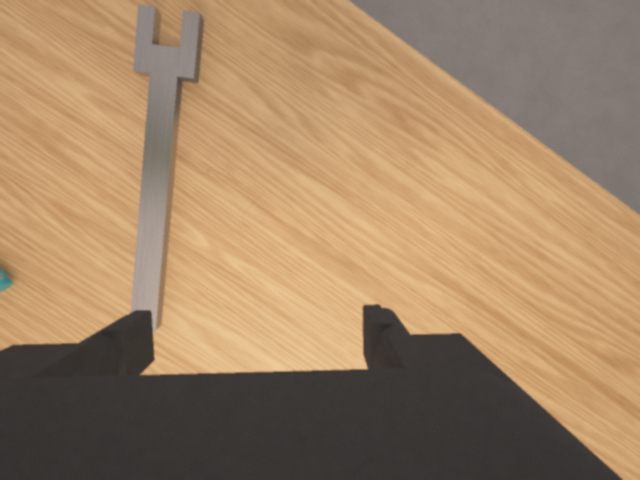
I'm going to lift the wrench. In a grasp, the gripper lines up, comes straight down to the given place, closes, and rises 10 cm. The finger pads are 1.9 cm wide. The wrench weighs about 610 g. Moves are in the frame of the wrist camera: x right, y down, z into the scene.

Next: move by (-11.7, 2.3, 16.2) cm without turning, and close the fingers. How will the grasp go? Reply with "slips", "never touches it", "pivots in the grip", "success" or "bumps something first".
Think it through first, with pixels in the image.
Open fingertips: (95, 315) and (200, 312)
Their height above the table: 0.9 cm
Way in: clear.
The fingers overlap it by 0.4 cm from their tips.
Width at the pads: 2.3 cm
Once gripped, the pads press on it head-on.
Weight: about 610 g
Center of mass: (159, 162), 12.5 cm horizontally from the middle of where it's gripped
That's more twist than the pads can resist.
Answer: pivots in the grip

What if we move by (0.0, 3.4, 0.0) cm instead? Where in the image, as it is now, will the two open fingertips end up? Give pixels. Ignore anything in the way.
(153, 417) and (362, 412)

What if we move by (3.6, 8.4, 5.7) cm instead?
(262, 462) and (416, 457)

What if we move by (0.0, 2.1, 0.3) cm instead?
(157, 384) and (361, 379)

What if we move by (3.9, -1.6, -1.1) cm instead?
(244, 300) and (467, 294)

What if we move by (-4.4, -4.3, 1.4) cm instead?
(68, 230) and (261, 226)

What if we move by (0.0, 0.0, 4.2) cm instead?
(188, 315) and (353, 311)

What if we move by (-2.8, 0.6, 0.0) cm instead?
(86, 349) and (295, 344)

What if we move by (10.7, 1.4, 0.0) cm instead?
(413, 369) and (620, 364)
